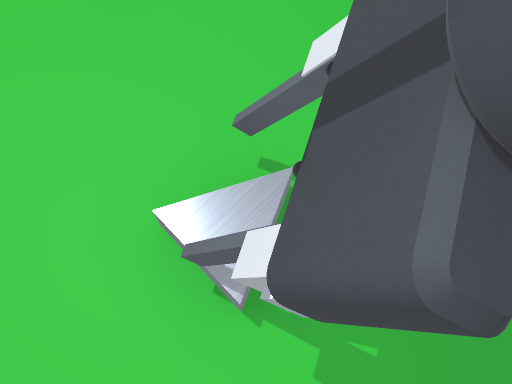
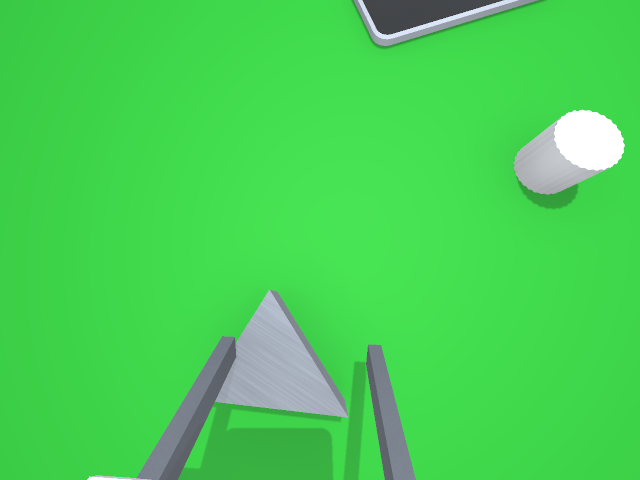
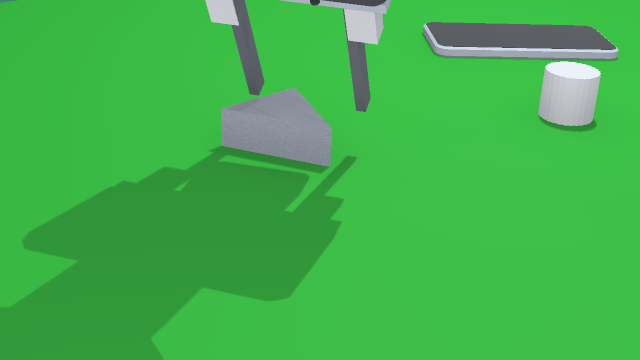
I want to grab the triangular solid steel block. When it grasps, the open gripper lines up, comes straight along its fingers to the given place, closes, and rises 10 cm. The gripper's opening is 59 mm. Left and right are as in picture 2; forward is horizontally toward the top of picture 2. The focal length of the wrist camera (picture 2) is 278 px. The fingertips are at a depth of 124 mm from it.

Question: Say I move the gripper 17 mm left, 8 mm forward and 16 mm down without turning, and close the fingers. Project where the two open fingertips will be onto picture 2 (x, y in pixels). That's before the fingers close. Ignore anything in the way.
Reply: (213, 325) and (328, 332)

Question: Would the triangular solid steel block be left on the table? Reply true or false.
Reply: true
